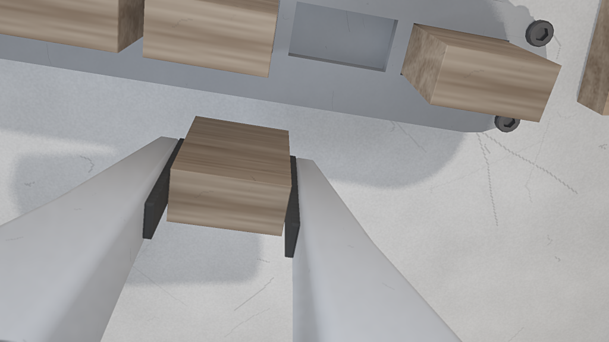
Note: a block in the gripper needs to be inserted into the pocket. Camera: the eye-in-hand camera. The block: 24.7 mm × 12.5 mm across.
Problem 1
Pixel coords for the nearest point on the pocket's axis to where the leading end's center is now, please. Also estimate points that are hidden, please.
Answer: (342, 38)
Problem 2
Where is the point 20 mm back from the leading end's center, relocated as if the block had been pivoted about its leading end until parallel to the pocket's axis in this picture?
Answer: (232, 176)
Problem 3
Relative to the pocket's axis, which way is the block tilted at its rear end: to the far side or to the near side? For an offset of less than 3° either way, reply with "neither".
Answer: neither
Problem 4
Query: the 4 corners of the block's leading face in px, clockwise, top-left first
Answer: (195, 115), (288, 130), (280, 171), (191, 158)
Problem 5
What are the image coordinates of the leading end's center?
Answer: (239, 144)
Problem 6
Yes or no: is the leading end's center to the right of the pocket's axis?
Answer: No
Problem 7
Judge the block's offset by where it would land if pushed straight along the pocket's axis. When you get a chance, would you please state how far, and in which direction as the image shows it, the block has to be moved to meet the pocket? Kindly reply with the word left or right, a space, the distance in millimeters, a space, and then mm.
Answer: right 27.8 mm
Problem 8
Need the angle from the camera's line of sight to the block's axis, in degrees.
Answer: 23
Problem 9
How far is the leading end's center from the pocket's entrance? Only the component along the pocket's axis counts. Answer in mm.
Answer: Can't tell exactly from nearly end-on: about 0 to 4 mm. A look from the side would settle it.
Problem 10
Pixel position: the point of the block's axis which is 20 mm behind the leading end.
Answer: (233, 177)
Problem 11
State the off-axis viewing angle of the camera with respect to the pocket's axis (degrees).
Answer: 12
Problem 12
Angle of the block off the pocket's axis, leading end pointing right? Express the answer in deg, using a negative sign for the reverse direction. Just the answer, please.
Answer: -1
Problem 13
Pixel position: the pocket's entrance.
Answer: (342, 38)
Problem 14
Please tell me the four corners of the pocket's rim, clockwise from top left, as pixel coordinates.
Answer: (296, 1), (398, 20), (385, 72), (288, 55)
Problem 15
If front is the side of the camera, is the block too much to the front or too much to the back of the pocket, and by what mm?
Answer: Too much to the back, 27.5 mm.
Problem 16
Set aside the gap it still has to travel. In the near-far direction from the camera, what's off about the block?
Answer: It's too far from the camera.
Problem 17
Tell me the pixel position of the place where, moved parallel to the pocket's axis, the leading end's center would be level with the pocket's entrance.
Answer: (239, 144)
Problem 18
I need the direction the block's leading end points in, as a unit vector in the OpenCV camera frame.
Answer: [-0.06, -0.43, 0.90]
